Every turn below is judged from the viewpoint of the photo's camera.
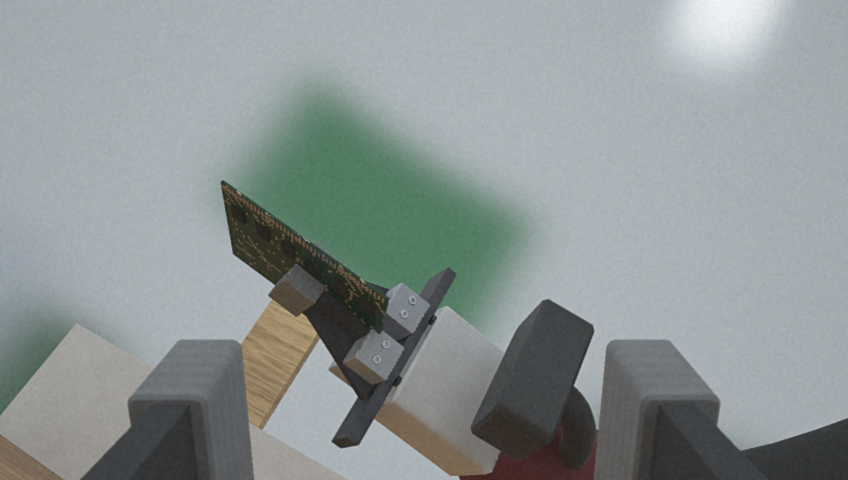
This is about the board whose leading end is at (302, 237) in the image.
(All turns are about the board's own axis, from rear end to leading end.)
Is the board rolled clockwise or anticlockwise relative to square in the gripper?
clockwise
